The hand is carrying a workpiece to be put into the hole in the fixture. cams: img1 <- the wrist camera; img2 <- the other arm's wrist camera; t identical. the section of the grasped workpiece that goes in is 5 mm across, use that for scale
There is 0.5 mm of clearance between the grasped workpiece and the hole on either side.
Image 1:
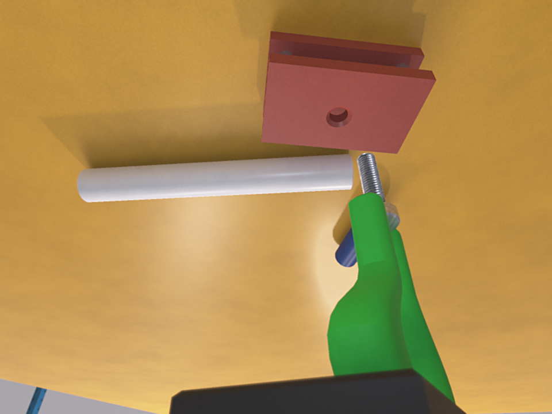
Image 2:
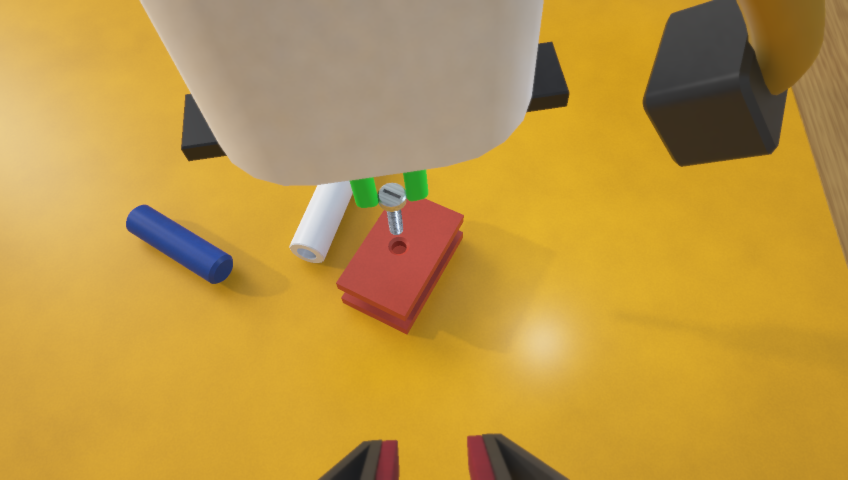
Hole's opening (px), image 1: x=339, y=117
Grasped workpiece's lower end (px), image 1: x=365, y=158
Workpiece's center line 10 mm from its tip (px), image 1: x=371, y=185
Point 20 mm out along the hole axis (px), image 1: x=346, y=160
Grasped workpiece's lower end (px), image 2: x=396, y=229
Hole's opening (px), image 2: x=398, y=246
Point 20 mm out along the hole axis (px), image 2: x=395, y=219
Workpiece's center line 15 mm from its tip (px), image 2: x=393, y=206
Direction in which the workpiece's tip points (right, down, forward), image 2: [0.03, 0.49, 0.87]
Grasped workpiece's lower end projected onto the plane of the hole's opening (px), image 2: x=400, y=258
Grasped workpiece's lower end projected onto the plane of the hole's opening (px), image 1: x=355, y=110

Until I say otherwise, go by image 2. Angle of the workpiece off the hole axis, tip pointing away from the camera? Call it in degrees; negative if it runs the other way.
0

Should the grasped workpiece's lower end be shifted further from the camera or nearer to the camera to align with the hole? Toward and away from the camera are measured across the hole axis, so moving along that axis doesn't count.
Further

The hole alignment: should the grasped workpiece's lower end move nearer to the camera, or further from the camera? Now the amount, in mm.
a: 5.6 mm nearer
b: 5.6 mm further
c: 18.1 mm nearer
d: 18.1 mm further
b

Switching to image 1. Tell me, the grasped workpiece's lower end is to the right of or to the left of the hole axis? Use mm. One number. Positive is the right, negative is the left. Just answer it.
5.5

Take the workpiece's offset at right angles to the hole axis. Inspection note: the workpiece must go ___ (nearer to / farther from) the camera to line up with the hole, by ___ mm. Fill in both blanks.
Farther from, 1.1 mm

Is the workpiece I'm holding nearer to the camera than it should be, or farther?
It's nearer than it should be.
